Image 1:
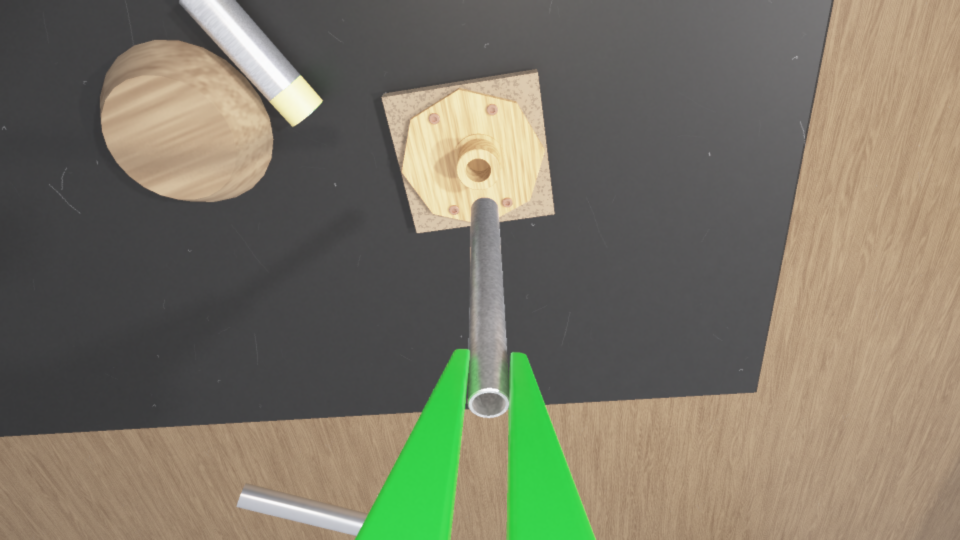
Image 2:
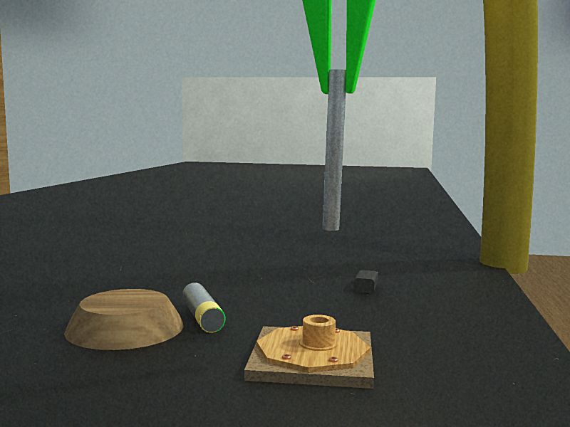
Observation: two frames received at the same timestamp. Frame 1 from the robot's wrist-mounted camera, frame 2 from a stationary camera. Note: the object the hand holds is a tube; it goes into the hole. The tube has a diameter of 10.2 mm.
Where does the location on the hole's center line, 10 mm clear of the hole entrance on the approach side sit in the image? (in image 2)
[319, 304]
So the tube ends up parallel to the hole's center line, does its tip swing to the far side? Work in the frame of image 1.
yes
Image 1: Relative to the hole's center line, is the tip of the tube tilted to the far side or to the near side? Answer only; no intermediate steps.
near side
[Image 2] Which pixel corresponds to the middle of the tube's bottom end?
[330, 228]
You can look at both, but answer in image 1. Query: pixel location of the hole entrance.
[478, 170]
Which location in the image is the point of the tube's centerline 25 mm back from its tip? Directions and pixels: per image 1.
[485, 246]
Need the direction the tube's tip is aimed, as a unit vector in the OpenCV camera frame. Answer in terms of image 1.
[-0.02, -0.57, 0.82]
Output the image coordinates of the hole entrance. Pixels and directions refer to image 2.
[319, 319]
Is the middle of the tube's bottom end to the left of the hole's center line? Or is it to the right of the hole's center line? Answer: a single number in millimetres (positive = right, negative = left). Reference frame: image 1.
3.5
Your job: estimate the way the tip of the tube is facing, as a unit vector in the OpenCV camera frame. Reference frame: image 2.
[-0.03, 0.98, 0.22]
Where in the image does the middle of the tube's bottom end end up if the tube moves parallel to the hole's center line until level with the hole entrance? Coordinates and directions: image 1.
[487, 153]
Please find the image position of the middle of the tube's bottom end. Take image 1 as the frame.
[484, 209]
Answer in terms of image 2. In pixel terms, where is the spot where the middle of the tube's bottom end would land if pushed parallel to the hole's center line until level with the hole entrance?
[328, 316]
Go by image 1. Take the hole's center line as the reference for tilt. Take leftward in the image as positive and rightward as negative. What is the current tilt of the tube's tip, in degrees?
2°
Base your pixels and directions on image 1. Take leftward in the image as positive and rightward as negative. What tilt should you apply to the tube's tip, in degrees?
-2°
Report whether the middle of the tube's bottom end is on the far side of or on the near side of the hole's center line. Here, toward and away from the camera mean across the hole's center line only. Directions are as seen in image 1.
near side
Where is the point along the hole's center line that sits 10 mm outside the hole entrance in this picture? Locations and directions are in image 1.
[477, 179]
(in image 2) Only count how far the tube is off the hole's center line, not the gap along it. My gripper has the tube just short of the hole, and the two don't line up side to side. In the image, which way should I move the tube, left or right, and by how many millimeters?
Left, 5.6 mm
